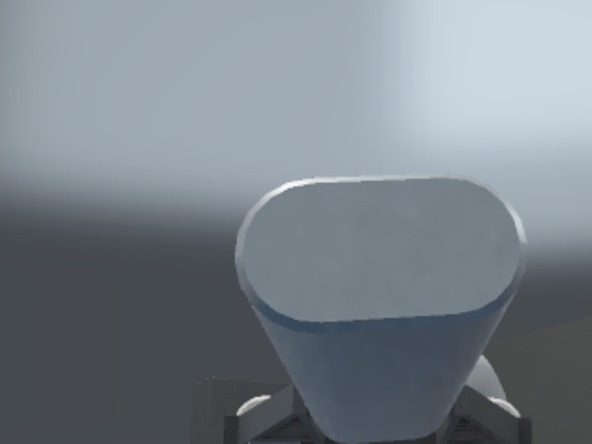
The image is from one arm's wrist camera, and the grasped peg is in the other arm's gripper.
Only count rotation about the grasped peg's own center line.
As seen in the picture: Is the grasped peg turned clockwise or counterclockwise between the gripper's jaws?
counterclockwise
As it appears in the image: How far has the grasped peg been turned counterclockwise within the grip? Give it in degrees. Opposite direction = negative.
5
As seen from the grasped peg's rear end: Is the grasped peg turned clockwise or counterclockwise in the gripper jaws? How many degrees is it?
clockwise, 5°
